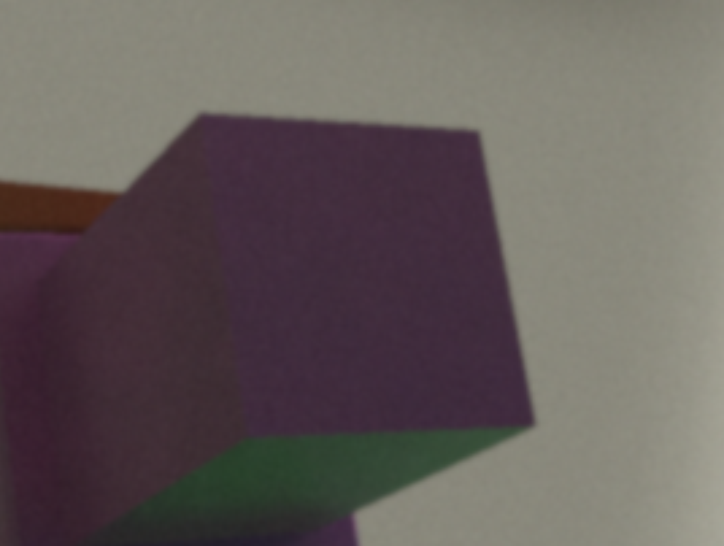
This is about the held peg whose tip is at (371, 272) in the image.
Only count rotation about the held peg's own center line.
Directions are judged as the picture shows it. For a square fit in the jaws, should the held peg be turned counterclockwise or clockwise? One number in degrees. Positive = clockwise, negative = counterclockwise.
18
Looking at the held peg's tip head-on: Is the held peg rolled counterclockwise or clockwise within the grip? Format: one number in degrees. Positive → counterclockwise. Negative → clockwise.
18
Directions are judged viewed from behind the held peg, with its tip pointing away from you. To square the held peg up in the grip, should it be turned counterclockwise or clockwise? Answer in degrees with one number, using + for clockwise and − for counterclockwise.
-18
